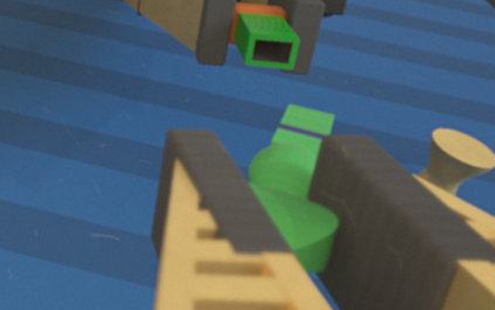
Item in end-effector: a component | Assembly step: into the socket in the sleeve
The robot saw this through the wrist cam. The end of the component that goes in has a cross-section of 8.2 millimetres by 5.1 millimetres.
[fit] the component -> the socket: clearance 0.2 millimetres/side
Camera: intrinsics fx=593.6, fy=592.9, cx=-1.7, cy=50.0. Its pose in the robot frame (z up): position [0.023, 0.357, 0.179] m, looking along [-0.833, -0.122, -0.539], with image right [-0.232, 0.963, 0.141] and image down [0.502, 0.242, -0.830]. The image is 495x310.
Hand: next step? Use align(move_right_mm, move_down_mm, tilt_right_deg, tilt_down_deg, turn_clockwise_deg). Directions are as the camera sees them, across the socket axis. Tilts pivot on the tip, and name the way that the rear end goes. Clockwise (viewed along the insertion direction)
align(-1.7, -4.3, 22, 2, 0)
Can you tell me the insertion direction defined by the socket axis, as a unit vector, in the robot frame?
[-0.98, 0.00, -0.19]
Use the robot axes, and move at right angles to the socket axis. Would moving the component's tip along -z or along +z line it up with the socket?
+z
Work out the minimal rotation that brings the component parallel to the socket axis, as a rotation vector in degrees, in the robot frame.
[-4, -2, 21]
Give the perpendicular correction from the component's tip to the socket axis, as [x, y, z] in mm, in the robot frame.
[-0.7, -2.5, 3.8]
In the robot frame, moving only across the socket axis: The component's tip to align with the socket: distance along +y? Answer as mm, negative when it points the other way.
-2.5
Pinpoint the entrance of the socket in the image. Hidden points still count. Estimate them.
(272, 51)
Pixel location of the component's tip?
(309, 120)
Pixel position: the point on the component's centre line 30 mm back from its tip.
(284, 186)
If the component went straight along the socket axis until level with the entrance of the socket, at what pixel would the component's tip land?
(276, 68)
